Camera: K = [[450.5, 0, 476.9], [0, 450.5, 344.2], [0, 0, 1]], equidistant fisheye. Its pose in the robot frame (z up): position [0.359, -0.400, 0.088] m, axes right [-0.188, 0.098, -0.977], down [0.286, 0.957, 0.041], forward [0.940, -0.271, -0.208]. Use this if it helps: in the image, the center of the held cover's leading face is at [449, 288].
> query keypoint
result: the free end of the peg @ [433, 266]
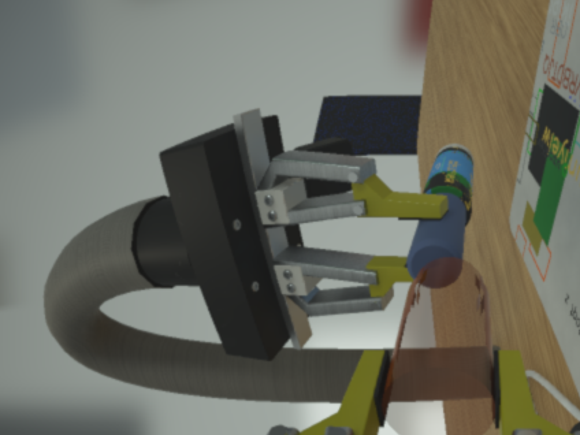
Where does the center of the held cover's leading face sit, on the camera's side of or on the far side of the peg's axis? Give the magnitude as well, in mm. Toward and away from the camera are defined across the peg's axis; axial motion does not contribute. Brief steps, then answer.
Leading end at [449, 288], peg at [433, 266]
Gap along the axis ≈ 6.4 mm
Pushed straight on, it lands at [450, 280]
Its miss has a component of 11.2 px away from the camera
Scale that way ≈ 2.23 px/mm
Offset = 11.2 / 2.23 = 5.0 mm
So: 5.0 mm to the far side

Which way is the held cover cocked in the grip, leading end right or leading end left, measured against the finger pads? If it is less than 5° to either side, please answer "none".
none

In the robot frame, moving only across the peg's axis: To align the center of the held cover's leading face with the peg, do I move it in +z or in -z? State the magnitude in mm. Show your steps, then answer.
Move right ≈ -7.2 mm, along [-0.05, 0.20, -0.98]
Move away from the camera ≈ -5.0 mm, along [0.81, 0.58, 0.07]
z: -7.2 × -0.98 + -5.0 × 0.07 = 6.7 mm
So: 6.7 mm +z

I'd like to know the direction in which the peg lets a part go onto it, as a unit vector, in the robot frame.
[0.58, -0.79, -0.19]

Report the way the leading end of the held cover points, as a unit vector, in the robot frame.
[0.59, -0.79, -0.19]

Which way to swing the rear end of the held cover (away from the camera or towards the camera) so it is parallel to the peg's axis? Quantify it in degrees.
1° away

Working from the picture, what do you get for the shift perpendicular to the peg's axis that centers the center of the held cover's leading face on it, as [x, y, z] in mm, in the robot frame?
[-3.7, -4.3, 6.6]
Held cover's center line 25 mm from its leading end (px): [446, 324]
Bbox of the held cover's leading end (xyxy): [414, 256, 484, 317]
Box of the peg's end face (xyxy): [410, 245, 457, 286]
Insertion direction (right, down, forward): [0.00, -0.60, 0.80]
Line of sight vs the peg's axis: 27°
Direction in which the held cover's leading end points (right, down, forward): [-0.01, -0.59, 0.81]
